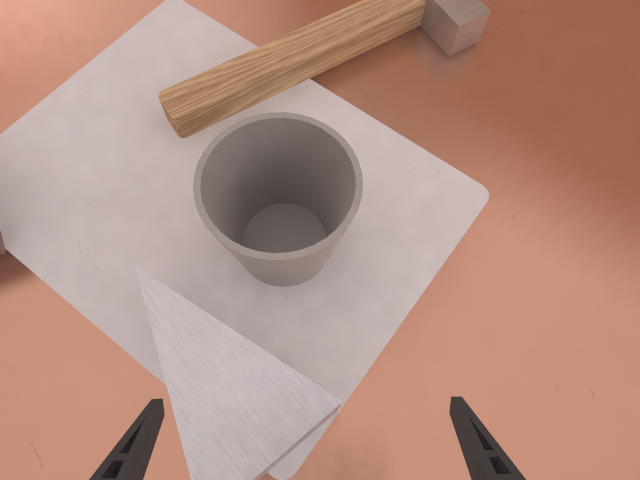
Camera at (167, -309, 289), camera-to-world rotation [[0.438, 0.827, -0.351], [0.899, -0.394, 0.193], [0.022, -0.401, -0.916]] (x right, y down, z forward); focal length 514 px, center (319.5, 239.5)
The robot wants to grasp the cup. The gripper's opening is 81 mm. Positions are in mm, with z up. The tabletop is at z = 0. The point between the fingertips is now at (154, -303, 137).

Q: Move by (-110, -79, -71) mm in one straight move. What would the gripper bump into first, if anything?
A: Nothing
